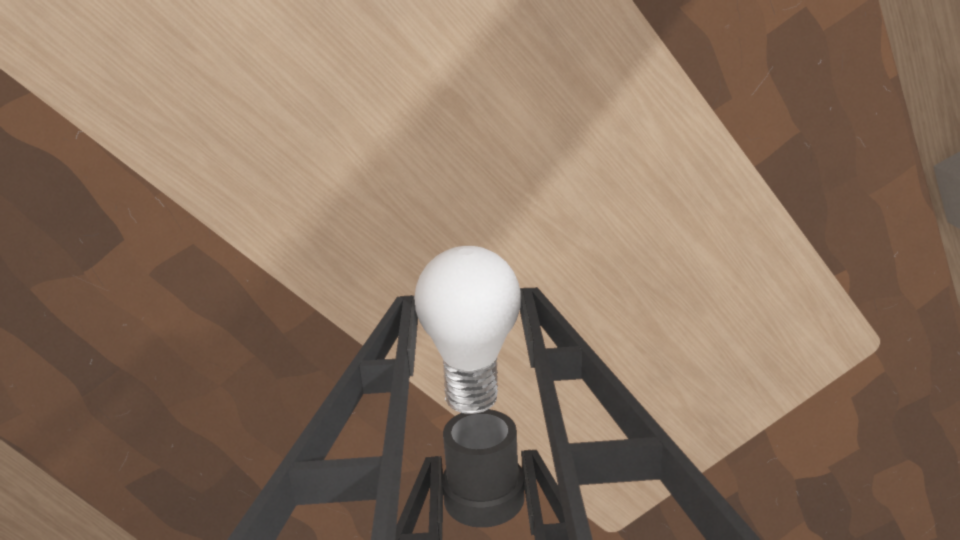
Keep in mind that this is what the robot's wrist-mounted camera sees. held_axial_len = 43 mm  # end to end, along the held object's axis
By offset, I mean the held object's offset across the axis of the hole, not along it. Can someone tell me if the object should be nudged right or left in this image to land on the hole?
It should be nudged right.

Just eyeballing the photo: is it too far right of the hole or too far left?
It's too far left.

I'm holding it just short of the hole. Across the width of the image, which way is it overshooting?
To the left.

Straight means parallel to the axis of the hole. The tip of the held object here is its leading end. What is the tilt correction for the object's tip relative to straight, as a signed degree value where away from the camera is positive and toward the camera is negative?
-3°

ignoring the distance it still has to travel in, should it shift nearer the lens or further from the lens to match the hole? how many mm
further from the lens, 1 mm

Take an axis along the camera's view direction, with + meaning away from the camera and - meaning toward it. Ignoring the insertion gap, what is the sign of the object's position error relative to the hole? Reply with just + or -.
-

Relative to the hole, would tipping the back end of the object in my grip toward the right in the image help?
No

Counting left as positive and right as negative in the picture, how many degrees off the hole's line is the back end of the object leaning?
-2°

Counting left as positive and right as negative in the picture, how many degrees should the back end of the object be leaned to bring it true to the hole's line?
2°
